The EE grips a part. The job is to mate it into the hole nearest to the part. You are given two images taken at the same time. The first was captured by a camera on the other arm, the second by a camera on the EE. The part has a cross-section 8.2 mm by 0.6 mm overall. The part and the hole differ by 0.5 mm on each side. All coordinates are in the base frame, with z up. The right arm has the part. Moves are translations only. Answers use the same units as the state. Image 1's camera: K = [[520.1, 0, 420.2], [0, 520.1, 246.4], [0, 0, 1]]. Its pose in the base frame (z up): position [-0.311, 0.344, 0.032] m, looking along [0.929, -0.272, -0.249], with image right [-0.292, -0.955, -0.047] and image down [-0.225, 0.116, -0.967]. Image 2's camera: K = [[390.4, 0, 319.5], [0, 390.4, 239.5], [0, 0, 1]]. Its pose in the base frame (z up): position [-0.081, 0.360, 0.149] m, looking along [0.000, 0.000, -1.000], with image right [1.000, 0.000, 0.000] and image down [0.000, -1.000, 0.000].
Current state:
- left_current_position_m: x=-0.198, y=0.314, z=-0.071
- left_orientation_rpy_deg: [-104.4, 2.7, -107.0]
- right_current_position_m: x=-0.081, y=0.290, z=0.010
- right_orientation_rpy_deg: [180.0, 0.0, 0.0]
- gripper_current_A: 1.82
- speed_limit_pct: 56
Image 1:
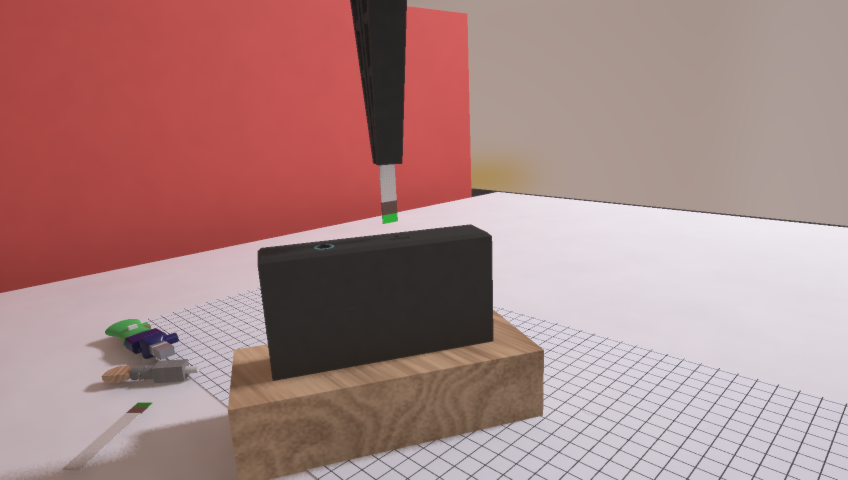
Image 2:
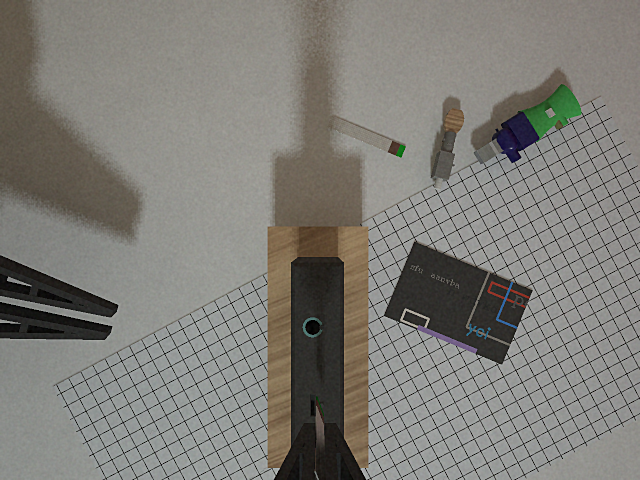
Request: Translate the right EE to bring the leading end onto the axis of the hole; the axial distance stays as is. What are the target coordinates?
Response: x=-0.084, y=0.287, z=0.010

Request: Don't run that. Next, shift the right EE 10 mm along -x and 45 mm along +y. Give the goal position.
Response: x=-0.091, y=0.335, z=0.010
